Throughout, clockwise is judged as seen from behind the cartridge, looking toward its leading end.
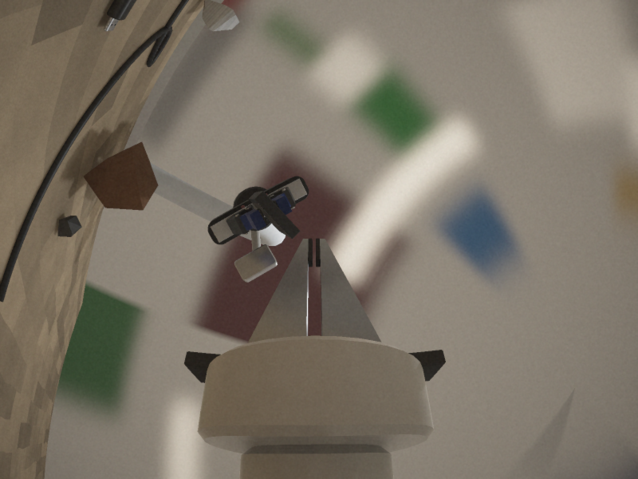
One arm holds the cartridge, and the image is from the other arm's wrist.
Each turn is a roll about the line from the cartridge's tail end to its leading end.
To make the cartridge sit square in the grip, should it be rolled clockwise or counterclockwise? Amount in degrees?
15.5° counterclockwise
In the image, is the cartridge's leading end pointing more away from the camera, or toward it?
Toward
